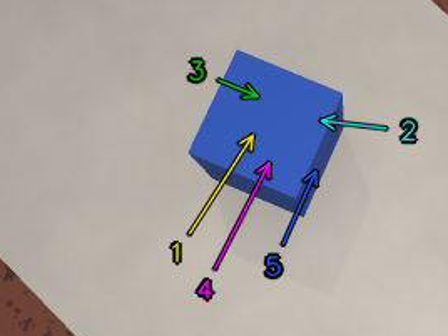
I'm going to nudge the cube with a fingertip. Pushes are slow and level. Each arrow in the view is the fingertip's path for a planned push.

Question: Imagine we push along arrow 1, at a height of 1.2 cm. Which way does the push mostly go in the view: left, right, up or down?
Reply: up

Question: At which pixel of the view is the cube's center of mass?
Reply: [272, 139]

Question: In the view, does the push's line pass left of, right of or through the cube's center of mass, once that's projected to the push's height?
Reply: Left of it

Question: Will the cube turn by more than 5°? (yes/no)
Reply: yes
